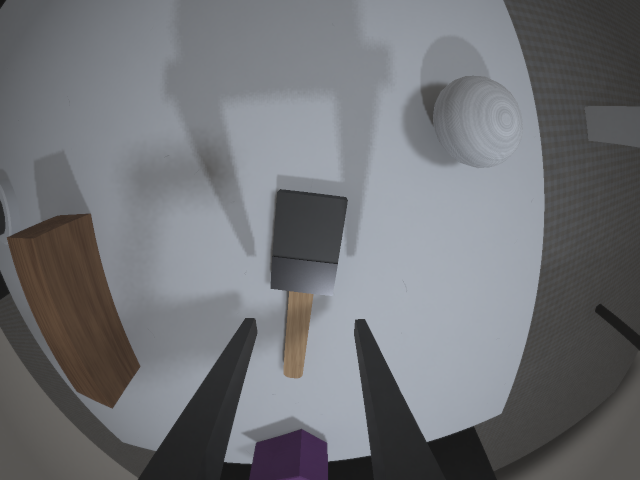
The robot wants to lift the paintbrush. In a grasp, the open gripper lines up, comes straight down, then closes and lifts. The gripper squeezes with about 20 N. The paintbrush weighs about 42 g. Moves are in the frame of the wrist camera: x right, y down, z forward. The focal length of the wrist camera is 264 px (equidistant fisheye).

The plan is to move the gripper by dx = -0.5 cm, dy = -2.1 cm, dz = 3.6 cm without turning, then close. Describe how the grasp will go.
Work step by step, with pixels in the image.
Open fingertips: (260, 284) and (342, 284)
Their height above the table: 0.5 cm
Way in: clear.
The fingers overlap it by 0.8 cm from their tips.
Width at the pads: 4.6 cm
Once gripped, the pads press on it head-on.
Weight: about 42 g
Center of mass: (302, 284), 0.1 cm horizontally from the middle of where it's gripped
The pads can hold that.
Answer: It's held firmly, and lifts cleanly.
